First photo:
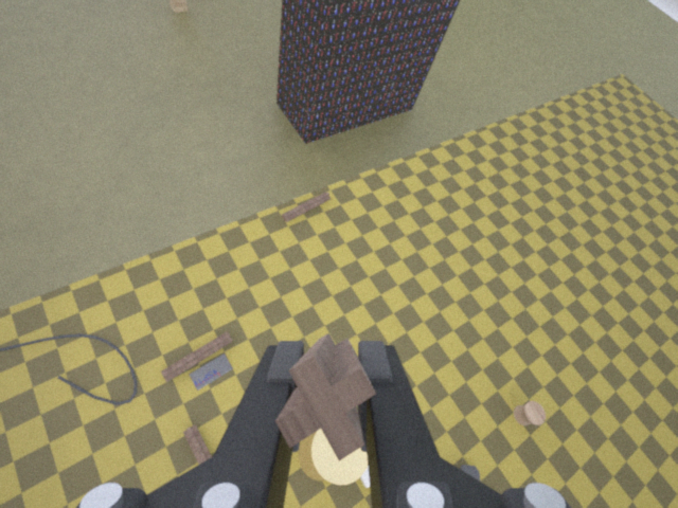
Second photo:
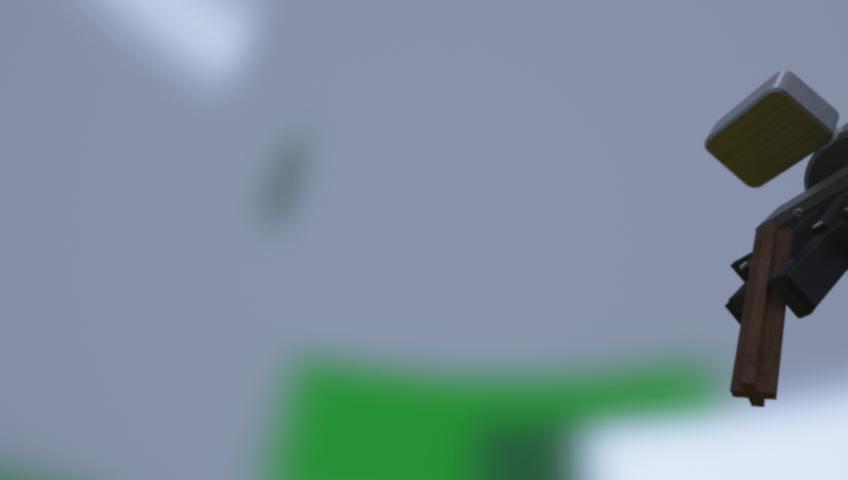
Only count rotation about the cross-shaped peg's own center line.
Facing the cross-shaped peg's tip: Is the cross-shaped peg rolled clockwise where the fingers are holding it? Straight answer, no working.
yes

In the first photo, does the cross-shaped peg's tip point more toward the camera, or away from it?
away

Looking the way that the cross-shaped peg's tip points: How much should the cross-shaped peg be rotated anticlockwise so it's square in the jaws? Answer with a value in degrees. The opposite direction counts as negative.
-31
